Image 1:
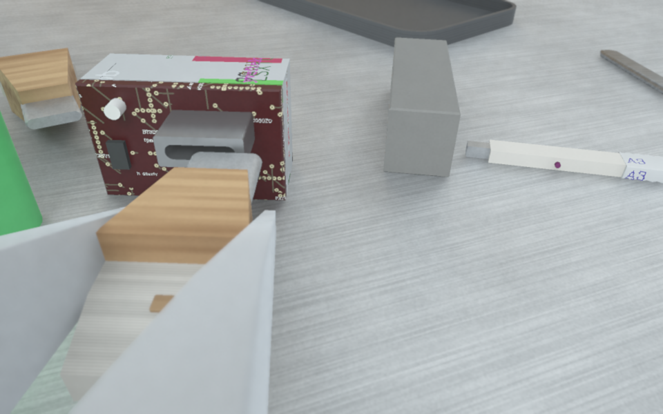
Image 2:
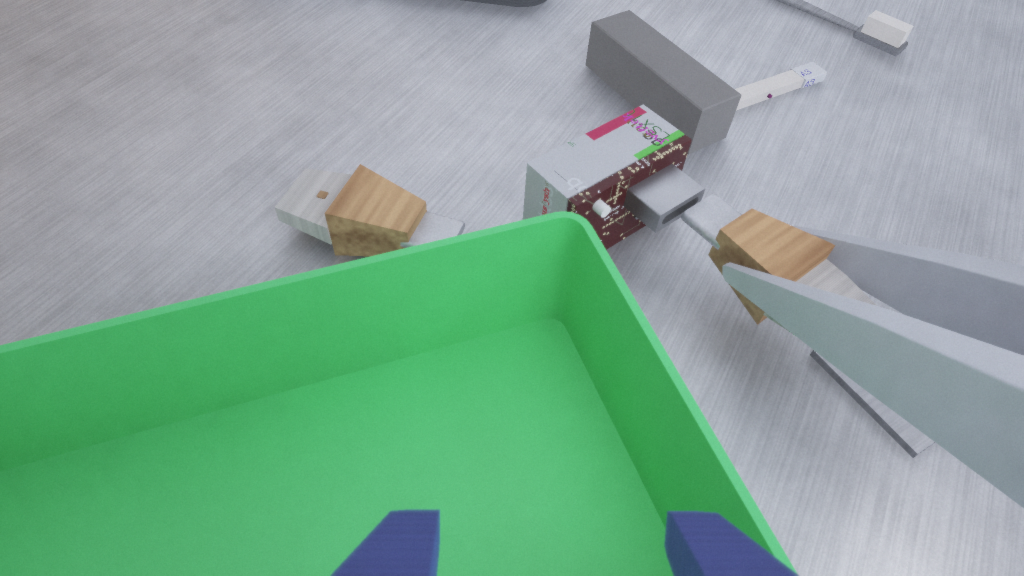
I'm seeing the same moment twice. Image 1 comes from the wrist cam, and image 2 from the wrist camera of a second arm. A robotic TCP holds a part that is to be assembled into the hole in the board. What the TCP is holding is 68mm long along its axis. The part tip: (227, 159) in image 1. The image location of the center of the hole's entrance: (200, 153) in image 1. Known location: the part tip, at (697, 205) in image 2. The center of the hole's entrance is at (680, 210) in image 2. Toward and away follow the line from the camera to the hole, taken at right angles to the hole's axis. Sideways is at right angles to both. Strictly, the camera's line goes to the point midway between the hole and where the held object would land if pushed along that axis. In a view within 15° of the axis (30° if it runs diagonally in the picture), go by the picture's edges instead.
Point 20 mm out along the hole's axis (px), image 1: (179, 195)
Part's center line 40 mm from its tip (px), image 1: (187, 264)
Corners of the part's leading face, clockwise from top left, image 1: (193, 151), (259, 153), (260, 166), (195, 164)
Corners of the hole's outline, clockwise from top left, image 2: (663, 217), (699, 195), (696, 204), (661, 226)
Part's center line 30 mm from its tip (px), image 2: (762, 258)
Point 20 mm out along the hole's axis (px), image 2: (723, 244)
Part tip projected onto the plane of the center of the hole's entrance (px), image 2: (694, 203)
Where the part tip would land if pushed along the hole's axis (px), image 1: (228, 155)
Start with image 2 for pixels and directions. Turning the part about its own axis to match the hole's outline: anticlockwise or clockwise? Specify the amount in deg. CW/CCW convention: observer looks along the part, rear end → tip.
0.0 degrees
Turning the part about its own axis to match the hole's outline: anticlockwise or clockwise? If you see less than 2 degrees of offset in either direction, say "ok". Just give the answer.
ok
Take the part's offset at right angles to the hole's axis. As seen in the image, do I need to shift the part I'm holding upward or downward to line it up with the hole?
downward
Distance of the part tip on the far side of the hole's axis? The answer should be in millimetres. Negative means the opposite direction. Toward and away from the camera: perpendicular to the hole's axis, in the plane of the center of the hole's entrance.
5.6
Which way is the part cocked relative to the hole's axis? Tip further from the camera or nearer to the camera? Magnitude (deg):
Nearer, 1.1 degrees
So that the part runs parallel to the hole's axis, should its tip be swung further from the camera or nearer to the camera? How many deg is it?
Further, 1.1 degrees
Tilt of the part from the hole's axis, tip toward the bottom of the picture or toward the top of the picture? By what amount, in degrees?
Up, 1.2 degrees
